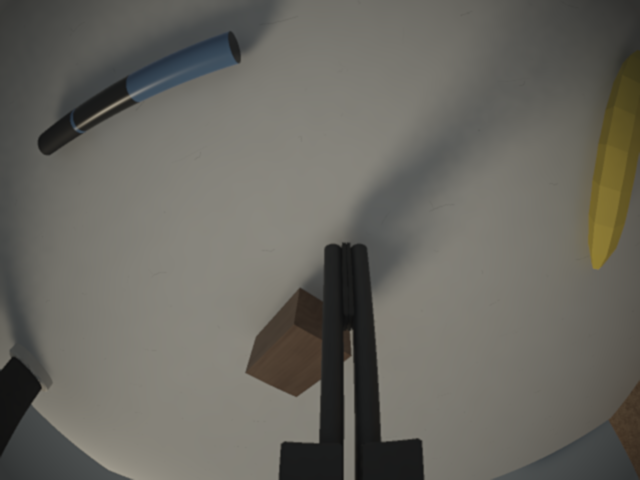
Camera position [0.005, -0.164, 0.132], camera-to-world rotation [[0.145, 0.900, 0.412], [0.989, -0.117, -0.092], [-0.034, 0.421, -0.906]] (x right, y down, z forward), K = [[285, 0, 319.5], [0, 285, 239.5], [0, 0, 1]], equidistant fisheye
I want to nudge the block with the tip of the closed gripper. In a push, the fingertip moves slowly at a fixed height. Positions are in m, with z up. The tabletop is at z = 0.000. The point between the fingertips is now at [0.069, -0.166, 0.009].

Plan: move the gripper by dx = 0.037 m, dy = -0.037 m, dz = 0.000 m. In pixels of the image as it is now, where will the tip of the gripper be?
[286, 317]

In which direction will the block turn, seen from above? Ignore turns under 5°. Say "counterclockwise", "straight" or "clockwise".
counterclockwise

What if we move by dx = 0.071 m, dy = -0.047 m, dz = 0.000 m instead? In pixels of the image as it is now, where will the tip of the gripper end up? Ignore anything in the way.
[283, 357]

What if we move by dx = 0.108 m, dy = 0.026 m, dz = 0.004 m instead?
[396, 385]
